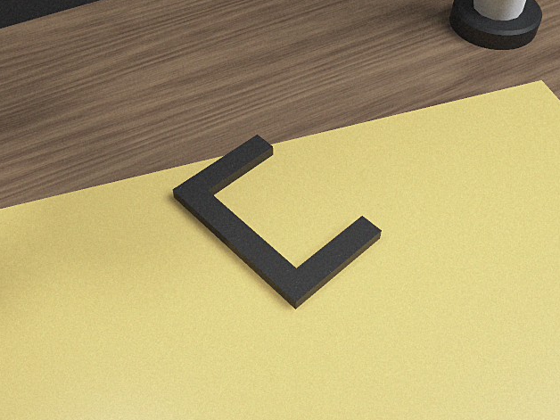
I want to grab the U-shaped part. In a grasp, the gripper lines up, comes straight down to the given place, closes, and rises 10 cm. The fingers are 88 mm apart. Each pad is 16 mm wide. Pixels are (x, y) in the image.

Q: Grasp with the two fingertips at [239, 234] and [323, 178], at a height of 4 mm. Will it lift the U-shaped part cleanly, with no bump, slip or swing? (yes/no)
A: no
